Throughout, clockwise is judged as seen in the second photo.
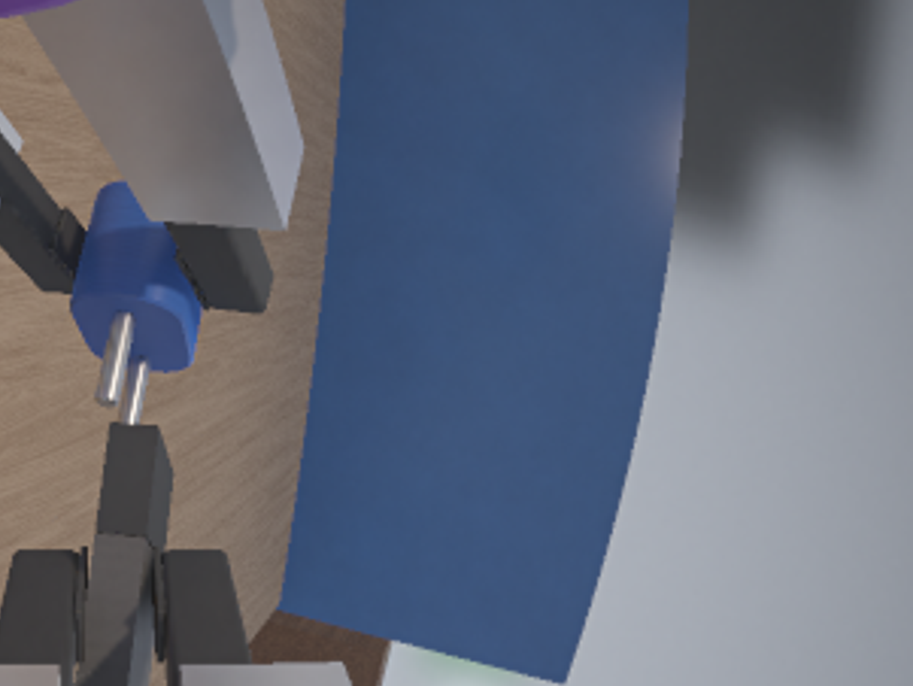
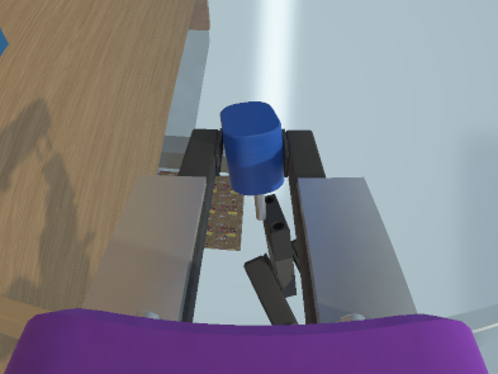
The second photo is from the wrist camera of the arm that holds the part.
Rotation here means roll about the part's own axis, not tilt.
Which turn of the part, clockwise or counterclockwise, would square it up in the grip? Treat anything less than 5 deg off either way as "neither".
Clockwise

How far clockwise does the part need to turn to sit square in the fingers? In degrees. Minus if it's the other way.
9
